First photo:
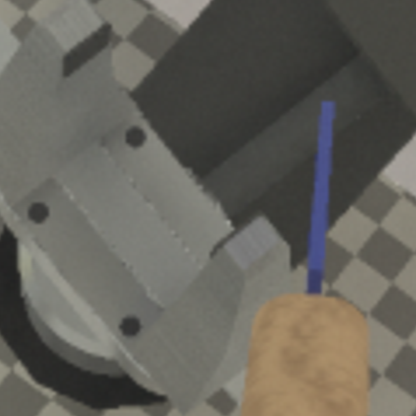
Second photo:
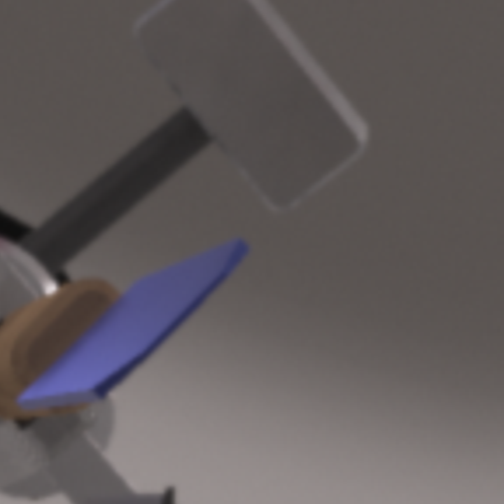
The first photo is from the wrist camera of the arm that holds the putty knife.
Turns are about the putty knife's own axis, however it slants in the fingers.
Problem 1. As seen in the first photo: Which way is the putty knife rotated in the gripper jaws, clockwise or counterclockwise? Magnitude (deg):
4° clockwise
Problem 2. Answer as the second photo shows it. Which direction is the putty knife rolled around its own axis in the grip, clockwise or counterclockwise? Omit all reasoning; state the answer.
counterclockwise
